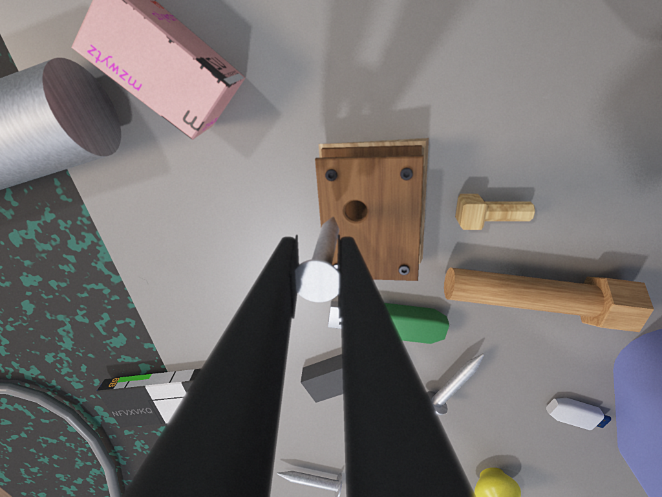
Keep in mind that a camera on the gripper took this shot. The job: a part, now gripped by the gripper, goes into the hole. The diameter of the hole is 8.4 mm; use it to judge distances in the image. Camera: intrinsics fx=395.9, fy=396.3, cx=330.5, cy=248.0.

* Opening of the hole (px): (355, 211)
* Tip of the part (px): (333, 217)
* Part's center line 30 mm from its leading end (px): (321, 264)
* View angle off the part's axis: 27.1 deg
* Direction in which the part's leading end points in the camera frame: [0.12, -0.51, 0.85]
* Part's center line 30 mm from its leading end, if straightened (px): (317, 261)
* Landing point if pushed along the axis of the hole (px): (335, 210)
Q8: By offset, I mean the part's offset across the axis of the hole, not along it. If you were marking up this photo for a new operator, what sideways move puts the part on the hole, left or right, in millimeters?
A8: Right, 7.1 mm
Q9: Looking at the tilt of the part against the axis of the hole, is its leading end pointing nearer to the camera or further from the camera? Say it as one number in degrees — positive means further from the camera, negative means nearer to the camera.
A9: -1.3
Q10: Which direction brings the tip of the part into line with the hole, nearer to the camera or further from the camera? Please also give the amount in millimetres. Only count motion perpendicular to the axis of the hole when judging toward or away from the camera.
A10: Nearer, 1.9 mm
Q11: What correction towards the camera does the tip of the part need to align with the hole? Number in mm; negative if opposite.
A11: 1.9
